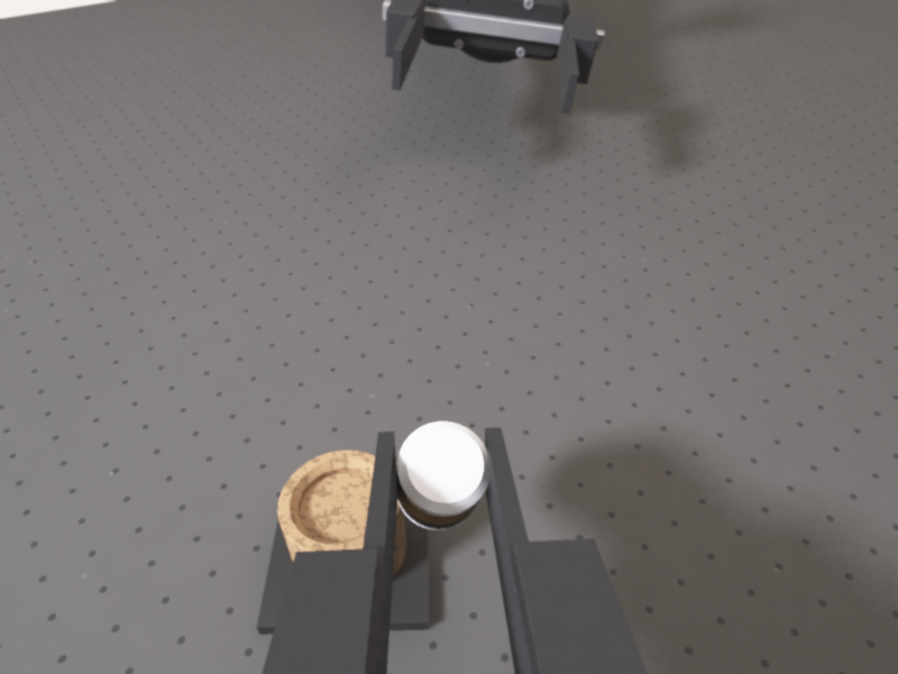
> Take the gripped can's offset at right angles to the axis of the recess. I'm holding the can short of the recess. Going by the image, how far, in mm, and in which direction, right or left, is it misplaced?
25.7 mm, right
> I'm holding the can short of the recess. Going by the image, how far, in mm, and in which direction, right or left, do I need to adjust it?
25.7 mm, left
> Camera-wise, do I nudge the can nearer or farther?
farther
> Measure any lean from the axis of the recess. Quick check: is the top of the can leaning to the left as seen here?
No.
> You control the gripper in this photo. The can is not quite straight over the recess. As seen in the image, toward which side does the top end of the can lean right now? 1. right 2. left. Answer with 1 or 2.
1
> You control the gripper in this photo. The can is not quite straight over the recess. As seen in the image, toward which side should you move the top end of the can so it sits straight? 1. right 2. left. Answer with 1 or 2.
2
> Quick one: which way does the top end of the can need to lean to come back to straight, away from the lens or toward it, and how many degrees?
Away from the lens, 22°
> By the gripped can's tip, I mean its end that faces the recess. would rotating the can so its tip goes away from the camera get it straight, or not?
no
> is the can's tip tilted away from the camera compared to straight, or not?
yes
